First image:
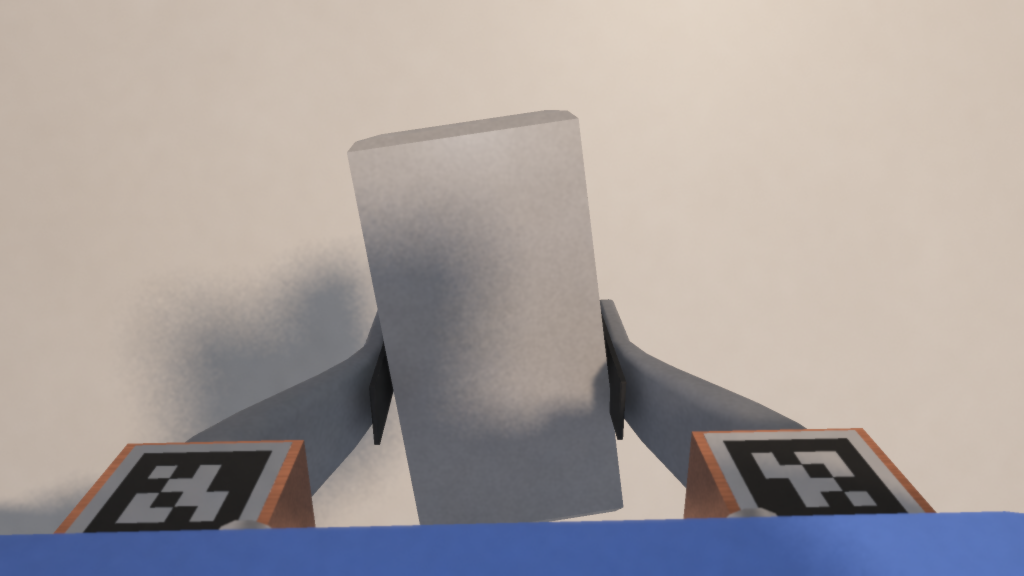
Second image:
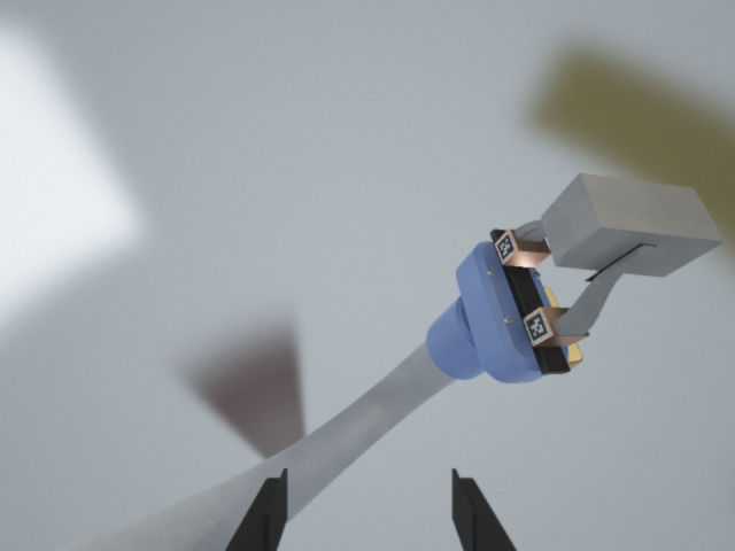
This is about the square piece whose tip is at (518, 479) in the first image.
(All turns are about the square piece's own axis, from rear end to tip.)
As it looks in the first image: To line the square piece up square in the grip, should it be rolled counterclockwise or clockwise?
Clockwise
